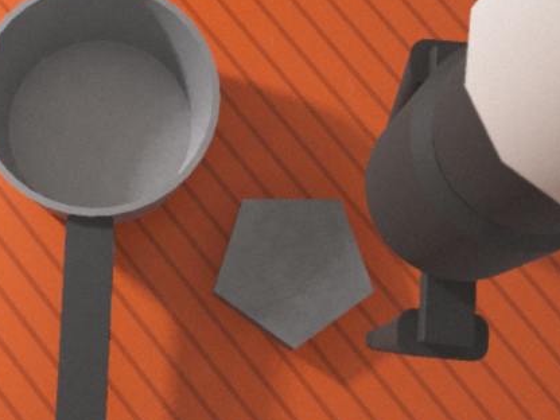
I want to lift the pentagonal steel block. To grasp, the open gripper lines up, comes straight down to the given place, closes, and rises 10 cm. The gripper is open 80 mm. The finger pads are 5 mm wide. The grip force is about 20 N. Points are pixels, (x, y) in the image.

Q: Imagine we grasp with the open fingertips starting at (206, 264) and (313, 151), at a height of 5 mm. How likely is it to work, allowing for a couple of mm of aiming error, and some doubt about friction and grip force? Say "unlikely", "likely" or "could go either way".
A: unlikely
